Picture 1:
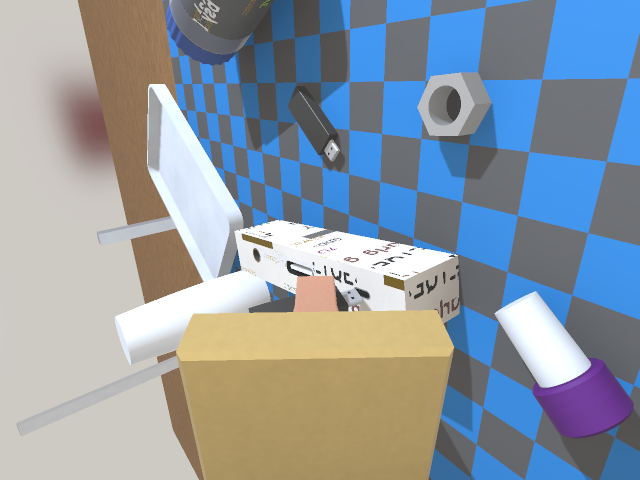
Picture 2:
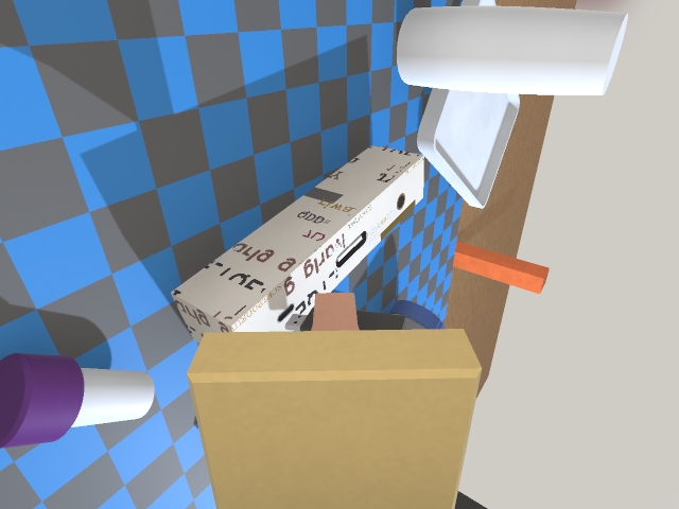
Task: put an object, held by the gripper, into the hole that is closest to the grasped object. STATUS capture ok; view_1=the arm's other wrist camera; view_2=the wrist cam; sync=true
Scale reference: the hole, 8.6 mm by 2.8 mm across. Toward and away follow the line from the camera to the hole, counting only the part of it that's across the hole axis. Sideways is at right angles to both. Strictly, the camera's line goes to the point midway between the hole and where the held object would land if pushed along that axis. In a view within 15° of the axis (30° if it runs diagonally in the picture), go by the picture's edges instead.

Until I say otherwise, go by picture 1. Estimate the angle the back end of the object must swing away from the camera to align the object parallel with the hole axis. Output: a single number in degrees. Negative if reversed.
-19
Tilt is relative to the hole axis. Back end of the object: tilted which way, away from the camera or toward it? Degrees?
Away from the camera, 19°
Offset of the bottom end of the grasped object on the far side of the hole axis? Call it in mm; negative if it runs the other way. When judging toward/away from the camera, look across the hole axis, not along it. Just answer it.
-2.3
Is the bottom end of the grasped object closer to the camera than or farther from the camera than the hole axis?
Closer
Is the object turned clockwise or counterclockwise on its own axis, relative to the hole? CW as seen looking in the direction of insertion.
Clockwise
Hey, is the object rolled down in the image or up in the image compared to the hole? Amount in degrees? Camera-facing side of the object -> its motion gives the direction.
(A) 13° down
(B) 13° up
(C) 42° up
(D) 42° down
A
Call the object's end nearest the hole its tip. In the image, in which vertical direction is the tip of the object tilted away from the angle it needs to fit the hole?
Down
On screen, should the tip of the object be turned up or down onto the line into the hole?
up
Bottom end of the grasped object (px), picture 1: (359, 295)
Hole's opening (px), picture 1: (361, 293)
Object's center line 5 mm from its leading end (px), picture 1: (346, 299)
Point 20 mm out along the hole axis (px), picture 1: (321, 311)
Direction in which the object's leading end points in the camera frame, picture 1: [0.94, -0.22, 0.26]
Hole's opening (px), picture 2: (285, 312)
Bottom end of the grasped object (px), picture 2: (289, 321)
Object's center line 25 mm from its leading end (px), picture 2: (356, 328)
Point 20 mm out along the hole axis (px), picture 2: (329, 333)
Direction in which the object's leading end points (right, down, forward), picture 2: [-0.96, -0.05, 0.28]
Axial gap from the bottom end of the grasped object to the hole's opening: 3.4 mm
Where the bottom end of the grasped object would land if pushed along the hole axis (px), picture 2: (282, 318)
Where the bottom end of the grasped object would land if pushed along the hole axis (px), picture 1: (365, 292)
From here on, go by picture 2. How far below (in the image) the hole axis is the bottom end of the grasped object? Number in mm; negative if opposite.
+2.3
